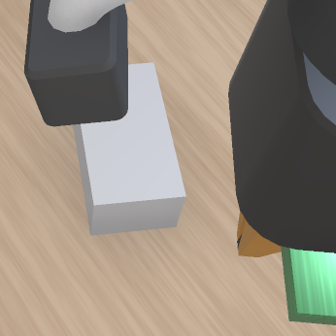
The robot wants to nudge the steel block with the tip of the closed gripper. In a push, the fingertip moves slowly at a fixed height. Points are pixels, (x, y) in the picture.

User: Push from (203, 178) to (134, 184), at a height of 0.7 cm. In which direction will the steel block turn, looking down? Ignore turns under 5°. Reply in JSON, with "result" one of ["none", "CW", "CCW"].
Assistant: {"result": "CW"}
